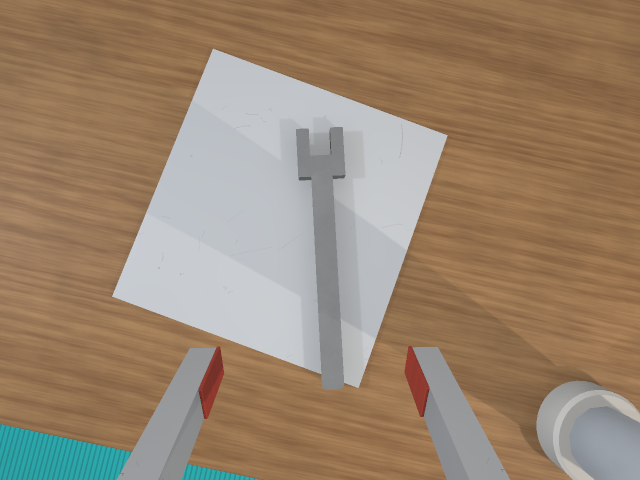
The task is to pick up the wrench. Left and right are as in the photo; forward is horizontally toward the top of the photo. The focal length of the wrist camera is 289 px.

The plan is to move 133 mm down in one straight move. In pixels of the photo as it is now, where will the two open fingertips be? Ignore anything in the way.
(268, 307) and (360, 307)

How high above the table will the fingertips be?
23 mm

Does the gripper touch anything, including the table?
No.

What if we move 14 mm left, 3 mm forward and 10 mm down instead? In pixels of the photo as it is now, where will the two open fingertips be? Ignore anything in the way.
(201, 345) and (371, 345)

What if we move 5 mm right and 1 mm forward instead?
(233, 358) and (416, 357)

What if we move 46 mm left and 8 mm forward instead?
(121, 342) and (306, 342)

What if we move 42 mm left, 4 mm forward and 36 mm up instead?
(58, 389) and (314, 388)

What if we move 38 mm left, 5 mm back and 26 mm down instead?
(167, 352) and (322, 351)

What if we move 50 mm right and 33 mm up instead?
(336, 393) and (576, 392)

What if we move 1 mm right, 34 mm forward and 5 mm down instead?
(228, 283) and (404, 283)

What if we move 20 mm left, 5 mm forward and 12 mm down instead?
(190, 341) and (358, 340)
